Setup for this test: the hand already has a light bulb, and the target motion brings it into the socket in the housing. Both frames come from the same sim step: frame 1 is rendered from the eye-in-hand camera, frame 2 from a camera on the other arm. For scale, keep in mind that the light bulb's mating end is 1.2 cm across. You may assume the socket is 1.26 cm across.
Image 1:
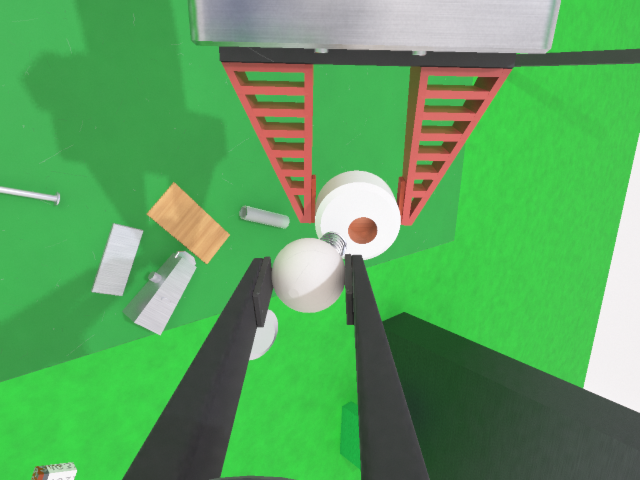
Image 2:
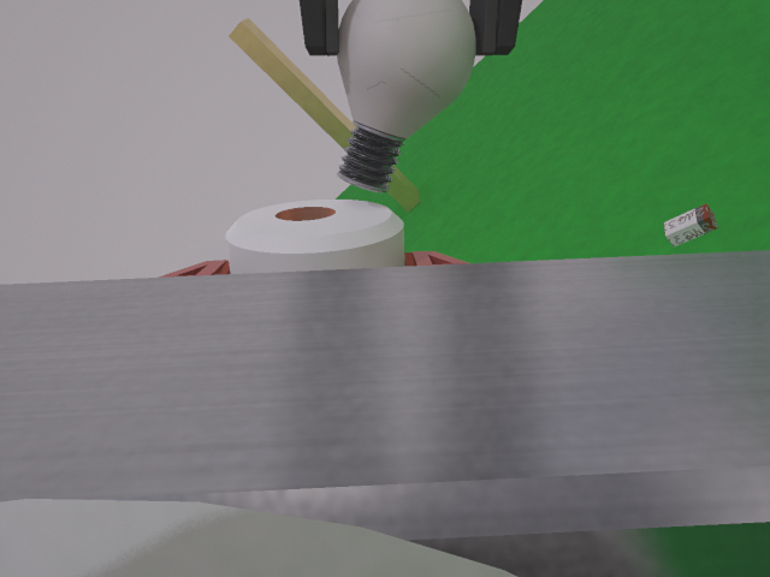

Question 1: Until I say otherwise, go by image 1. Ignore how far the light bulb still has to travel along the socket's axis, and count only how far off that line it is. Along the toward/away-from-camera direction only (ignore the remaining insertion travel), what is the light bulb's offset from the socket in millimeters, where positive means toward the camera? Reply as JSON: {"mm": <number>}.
{"mm": -2.2}
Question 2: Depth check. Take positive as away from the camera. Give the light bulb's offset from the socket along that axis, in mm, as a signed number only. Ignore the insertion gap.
+2.2
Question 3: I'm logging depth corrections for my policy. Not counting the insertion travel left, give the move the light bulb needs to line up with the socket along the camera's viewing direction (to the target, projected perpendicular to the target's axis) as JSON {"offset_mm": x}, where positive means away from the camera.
{"offset_mm": -2.2}
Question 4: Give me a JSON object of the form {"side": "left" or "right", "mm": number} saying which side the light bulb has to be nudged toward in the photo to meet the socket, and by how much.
{"side": "right", "mm": 12.5}
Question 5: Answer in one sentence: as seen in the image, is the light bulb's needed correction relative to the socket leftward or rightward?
Its needed correction is rightward.
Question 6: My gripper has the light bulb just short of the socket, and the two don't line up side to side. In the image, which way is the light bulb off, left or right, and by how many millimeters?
Left, 12.5 mm
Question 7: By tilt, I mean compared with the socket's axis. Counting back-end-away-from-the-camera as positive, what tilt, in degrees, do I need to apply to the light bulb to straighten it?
3 degrees
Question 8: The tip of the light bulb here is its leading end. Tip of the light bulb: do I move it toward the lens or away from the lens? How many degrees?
Toward the lens, 3°
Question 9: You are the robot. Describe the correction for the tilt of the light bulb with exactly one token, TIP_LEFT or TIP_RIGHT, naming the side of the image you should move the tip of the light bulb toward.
TIP_LEFT
